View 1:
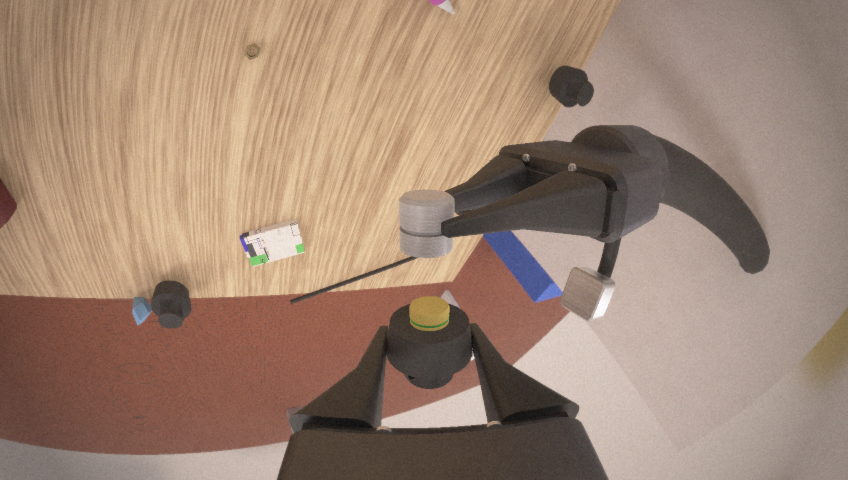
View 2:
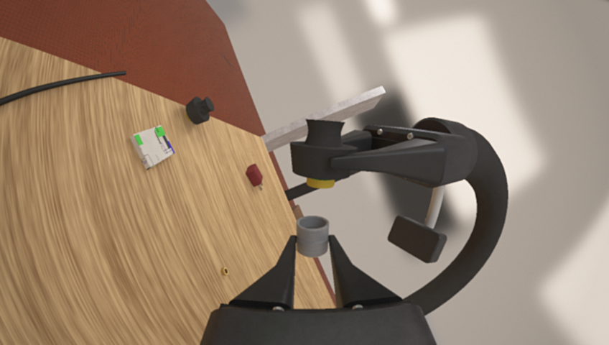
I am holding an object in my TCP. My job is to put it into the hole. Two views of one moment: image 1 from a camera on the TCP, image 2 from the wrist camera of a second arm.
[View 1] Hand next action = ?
Swing the object's rear end 4° further from the camera, pivoting on its tip. Shift the object 2.0 mm to the left and 4.3 mm further from the camera. Then slide it straight in.
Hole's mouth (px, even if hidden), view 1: x=426, y=247
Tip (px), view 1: x=429, y=305
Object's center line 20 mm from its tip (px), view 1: x=429, y=339
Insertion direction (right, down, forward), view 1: [0.01, -0.93, -0.37]
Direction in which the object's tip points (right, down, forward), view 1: [-0.01, -0.95, -0.31]
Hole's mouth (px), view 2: x=312, y=222
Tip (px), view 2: x=320, y=184
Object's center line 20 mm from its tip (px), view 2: x=322, y=155
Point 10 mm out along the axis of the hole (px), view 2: x=312, y=209
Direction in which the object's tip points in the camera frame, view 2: [-0.07, 0.97, 0.22]
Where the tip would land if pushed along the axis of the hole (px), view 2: x=319, y=221
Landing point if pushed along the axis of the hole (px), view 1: x=430, y=251
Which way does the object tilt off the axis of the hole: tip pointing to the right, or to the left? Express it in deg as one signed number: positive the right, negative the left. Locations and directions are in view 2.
-4
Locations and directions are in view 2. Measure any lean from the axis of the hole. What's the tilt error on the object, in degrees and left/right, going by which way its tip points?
4° left
